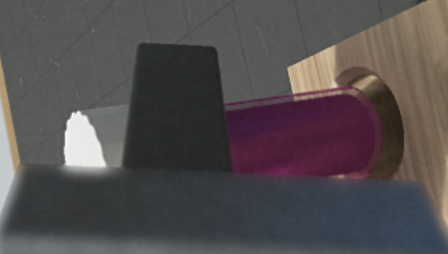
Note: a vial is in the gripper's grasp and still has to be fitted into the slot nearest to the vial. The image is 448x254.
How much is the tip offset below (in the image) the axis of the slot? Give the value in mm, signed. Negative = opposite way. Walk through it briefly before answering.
Tip at (356, 131), slot at (361, 129)
Gap along the axis ≈ 1.2 mm
Pushed straight in, it lands at (361, 130)
Its miss has a component of 1.1 px down in the image
Scale that way ≈ 5.16 px/mm
Offset = 1.1 / 5.16 = 0.2 mm
Answer: +0.2

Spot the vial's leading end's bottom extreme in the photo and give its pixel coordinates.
(363, 173)

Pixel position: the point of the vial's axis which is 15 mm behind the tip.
(290, 143)
